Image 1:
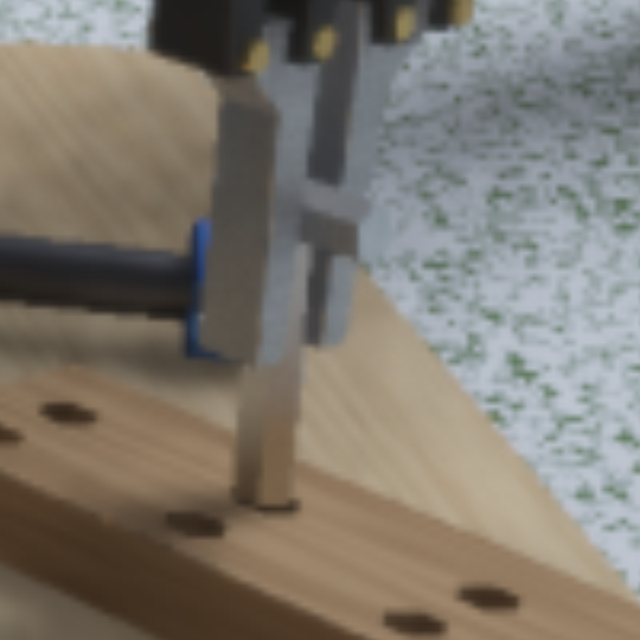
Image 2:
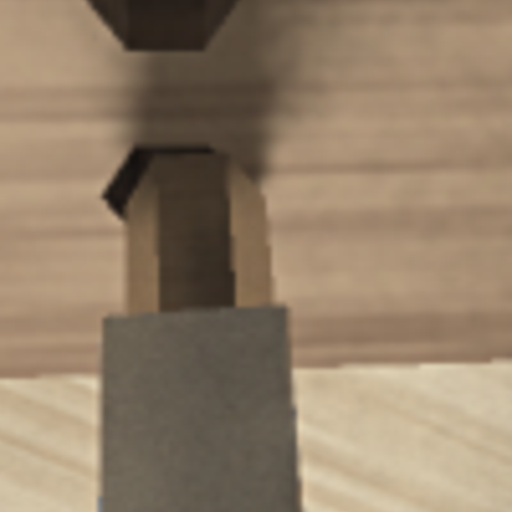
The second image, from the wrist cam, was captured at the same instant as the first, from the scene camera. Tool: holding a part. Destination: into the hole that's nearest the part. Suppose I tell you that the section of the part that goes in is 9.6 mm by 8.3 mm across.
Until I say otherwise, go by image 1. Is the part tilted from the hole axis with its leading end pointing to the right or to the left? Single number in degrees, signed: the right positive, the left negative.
2

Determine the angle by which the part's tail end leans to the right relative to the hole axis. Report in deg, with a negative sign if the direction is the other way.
-2

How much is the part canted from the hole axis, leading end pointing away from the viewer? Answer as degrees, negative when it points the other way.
1

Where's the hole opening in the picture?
(269, 502)

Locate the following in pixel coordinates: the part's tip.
(262, 497)

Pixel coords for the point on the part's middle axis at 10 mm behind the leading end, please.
(267, 430)

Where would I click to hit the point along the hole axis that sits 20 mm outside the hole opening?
(285, 369)

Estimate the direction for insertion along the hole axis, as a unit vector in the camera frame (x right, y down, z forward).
[-0.08, 0.98, 0.17]

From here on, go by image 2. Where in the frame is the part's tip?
(194, 197)

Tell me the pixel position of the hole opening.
(173, 194)

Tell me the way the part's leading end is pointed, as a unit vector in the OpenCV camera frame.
[-0.10, -0.73, 0.68]

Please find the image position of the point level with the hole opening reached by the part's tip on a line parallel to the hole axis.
(194, 194)

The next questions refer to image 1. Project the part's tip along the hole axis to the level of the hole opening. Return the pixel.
(261, 499)
